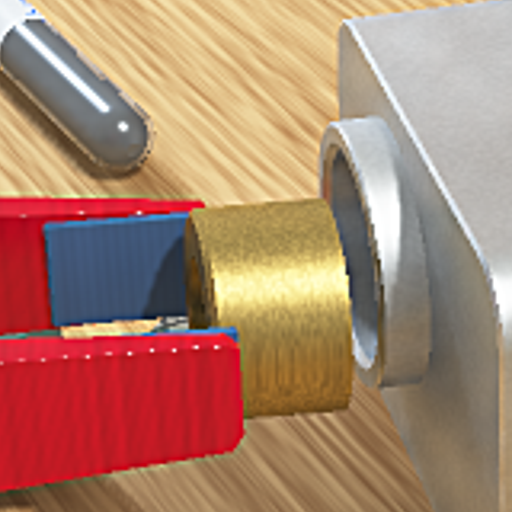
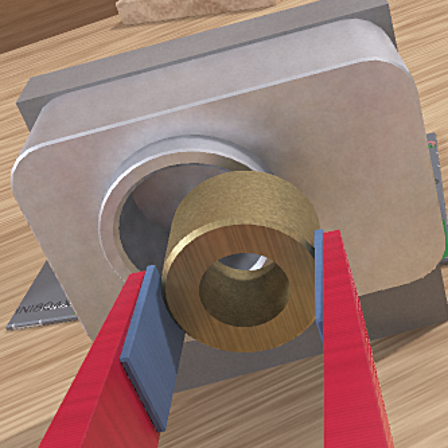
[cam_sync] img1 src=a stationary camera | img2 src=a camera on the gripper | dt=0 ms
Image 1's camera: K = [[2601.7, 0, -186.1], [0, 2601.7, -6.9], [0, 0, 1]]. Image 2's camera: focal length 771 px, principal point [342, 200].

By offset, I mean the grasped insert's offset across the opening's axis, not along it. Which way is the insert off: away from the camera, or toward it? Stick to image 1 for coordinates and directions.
toward
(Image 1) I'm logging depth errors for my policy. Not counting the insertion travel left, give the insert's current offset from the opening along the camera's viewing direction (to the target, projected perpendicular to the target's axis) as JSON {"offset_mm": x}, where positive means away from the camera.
{"offset_mm": -7.7}
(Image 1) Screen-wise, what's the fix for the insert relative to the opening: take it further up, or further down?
Take it further up on the screen.
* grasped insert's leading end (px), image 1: [331, 304]
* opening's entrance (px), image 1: [348, 255]
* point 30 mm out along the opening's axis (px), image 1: [122, 284]
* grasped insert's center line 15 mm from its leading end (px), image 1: [214, 313]
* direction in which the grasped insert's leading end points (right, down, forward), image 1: [1.00, -0.08, -0.02]
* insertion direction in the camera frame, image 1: [0.99, -0.13, 0.00]
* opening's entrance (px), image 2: [194, 233]
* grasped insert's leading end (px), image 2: [246, 236]
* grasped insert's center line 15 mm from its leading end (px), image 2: [245, 283]
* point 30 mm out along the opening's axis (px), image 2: [189, 337]
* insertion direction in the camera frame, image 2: [-0.13, -0.50, 0.86]
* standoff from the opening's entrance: 4.6 mm
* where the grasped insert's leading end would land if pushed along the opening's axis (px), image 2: [245, 223]
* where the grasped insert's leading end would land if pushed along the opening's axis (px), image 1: [367, 299]
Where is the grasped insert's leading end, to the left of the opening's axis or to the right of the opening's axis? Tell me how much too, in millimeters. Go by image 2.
right, 9.5 mm
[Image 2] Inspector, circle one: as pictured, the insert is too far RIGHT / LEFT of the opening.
Right
